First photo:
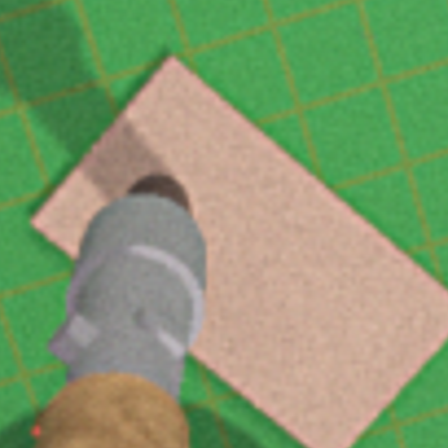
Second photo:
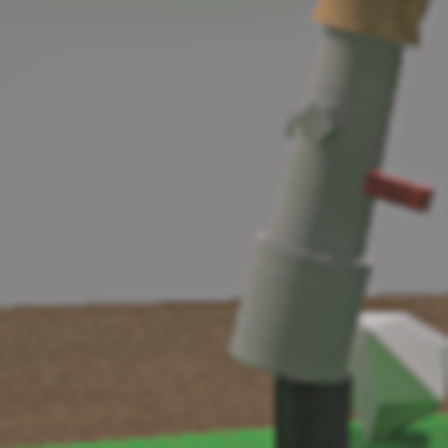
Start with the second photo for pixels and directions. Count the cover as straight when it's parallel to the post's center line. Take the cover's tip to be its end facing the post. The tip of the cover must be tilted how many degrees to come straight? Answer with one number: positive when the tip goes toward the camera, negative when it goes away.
+2°
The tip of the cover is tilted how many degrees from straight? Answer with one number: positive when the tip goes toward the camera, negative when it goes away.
-2°
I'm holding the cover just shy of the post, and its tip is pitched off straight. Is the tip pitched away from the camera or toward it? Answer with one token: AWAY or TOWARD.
AWAY
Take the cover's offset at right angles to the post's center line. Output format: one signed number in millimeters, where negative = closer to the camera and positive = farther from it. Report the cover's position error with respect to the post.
-3.4
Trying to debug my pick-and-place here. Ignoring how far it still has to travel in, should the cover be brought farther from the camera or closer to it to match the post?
Farther
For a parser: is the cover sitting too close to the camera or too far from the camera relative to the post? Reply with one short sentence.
It is too close to the camera.
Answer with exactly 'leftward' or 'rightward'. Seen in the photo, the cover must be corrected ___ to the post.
rightward
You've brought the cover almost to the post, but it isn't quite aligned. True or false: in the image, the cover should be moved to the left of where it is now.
False
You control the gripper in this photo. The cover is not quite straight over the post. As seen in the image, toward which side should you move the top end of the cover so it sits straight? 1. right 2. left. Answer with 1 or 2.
2
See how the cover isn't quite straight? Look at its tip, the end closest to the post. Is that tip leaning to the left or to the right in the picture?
Left
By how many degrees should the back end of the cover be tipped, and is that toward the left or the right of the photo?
11°, toward the left.
